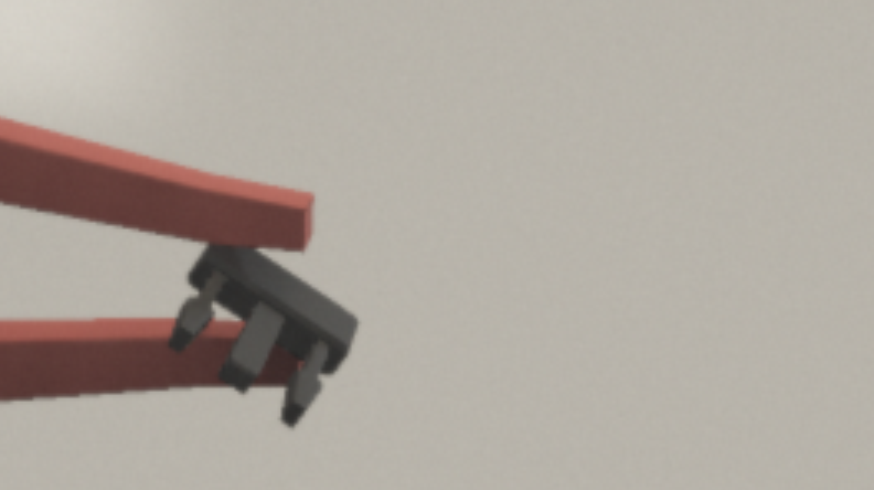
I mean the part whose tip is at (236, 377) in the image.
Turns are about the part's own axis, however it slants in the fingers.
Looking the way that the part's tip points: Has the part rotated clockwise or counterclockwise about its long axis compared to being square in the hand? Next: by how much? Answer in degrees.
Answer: Counterclockwise, 31°
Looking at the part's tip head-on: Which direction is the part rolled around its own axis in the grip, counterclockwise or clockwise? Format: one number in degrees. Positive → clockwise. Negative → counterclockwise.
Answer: 31
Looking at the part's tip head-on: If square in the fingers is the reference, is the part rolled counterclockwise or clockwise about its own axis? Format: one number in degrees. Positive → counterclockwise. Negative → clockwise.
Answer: -31
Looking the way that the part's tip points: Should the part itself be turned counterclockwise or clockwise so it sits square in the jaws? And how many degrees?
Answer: Clockwise, 31°
